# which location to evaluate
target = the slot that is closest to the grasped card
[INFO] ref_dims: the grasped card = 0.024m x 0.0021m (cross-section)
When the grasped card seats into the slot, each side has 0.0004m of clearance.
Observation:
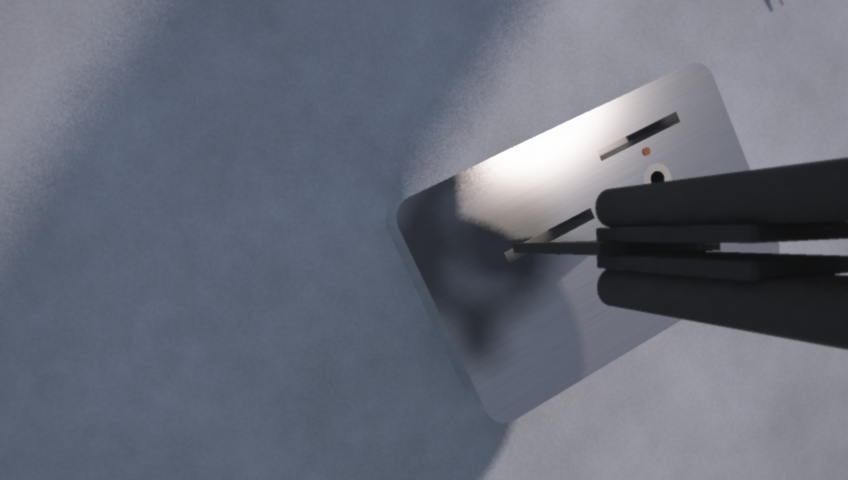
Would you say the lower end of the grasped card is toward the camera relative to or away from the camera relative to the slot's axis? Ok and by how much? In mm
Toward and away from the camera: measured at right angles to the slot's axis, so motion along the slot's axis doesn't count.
0.6 mm away

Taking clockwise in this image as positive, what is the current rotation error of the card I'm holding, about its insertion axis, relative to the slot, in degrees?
+24.2°

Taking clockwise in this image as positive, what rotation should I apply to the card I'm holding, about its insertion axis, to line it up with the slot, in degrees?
-24.2°

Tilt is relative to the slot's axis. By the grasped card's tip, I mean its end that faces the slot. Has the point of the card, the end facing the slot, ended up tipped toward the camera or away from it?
Toward the camera

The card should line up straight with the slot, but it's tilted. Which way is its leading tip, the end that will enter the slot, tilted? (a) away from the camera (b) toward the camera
b

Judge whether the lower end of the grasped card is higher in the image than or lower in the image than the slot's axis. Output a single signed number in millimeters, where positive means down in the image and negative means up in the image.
2.6

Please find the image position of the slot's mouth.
(550, 235)

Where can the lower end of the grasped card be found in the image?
(560, 246)

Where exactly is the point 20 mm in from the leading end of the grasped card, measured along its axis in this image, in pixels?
(616, 246)

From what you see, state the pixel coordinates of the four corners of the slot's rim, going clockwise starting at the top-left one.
(504, 252), (590, 207), (594, 218), (509, 263)

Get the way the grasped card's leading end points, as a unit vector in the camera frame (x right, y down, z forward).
[-0.25, 0.01, 0.97]

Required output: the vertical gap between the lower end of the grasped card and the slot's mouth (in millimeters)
4.0

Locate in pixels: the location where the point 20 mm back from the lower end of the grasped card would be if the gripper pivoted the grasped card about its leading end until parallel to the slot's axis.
(612, 248)

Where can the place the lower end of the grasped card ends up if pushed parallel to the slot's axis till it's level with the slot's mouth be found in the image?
(552, 246)

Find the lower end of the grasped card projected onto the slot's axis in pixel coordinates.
(558, 234)
